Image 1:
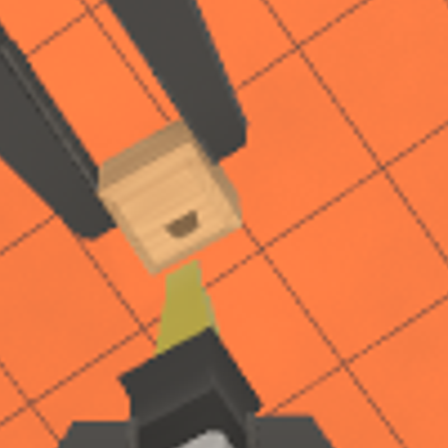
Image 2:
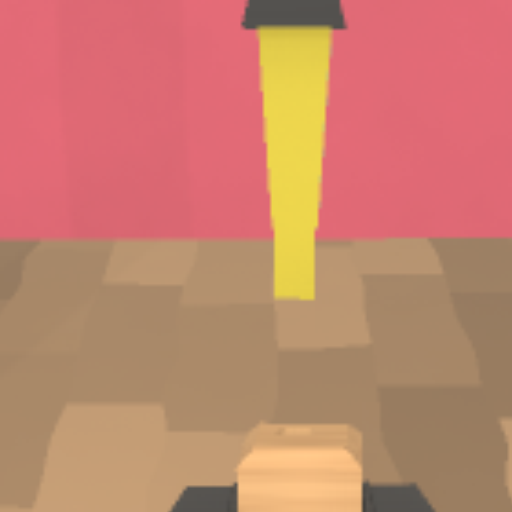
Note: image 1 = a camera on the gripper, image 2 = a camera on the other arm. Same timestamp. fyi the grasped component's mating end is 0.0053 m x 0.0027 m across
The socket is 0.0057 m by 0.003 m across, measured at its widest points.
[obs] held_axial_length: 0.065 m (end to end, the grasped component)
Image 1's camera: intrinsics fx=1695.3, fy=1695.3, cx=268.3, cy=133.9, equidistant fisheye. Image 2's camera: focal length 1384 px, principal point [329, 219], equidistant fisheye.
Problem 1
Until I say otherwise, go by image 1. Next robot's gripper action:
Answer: It's lined up and straight, so guide it straight in.
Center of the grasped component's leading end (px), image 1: [186, 273]
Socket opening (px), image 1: [183, 226]
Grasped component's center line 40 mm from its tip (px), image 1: [191, 406]
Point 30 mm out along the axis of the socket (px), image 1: [186, 306]
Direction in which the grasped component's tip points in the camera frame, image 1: [-0.06, -0.32, 0.95]
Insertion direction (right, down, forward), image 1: [-0.06, -0.31, 0.95]
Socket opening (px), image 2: [297, 430]
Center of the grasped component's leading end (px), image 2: [295, 297]
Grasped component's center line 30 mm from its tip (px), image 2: [295, 72]
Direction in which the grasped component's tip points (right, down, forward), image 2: [0.00, 0.99, 0.13]
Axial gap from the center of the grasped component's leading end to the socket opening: 18.6 mm
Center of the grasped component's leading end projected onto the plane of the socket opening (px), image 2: [296, 430]
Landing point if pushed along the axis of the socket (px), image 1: [184, 226]
